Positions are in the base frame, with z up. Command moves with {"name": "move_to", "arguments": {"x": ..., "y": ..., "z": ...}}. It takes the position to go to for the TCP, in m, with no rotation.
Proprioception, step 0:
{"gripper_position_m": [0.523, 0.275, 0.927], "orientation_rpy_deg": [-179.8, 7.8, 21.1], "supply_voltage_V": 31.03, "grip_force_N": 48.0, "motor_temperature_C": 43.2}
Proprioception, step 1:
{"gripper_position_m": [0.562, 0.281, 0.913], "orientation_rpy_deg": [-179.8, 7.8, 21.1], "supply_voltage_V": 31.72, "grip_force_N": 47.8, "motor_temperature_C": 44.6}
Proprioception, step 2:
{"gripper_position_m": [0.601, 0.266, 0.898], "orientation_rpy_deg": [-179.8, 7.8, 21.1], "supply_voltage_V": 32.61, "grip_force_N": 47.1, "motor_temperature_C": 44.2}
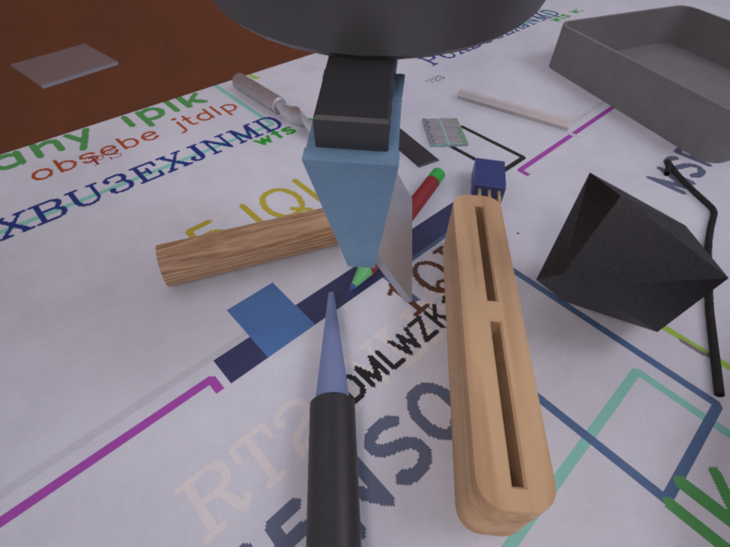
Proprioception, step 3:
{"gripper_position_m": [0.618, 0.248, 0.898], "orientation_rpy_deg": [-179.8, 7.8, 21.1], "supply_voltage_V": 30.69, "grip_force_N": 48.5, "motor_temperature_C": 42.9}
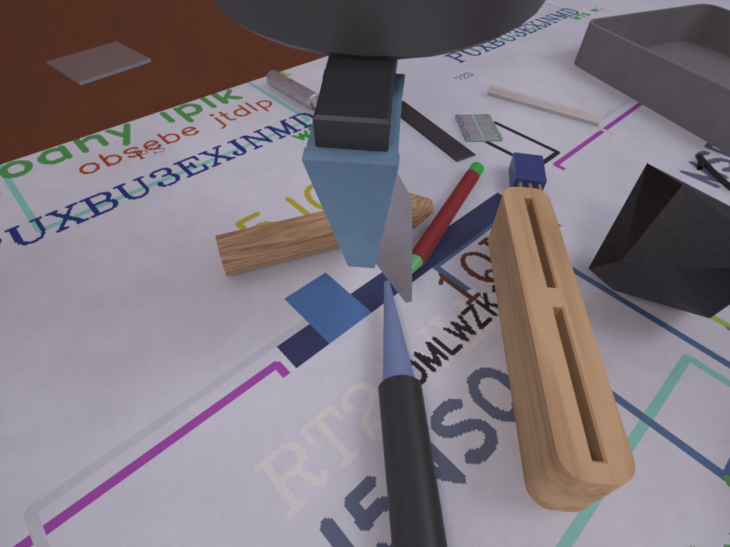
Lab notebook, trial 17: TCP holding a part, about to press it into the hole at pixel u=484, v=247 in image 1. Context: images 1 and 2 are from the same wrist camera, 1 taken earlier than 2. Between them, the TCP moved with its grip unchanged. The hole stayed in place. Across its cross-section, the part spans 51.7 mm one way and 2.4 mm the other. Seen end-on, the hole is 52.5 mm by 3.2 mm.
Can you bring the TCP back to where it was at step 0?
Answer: {"name": "move_to", "arguments": {"x": 0.523, "y": 0.275, "z": 0.927}}
